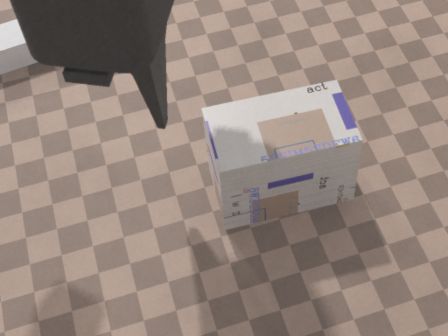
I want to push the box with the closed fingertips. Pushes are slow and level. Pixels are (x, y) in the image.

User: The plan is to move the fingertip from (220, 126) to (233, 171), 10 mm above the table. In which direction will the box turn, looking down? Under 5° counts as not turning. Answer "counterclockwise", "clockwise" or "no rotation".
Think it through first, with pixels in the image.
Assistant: In the image, it goes mostly down.
The center of mass is at (280, 155). Projected to the push's height, it's at (280, 173).
The push's line passes left of the center of mass.
Pushing down, left of the center of mass, turns it counterclockwise.
Answer: counterclockwise
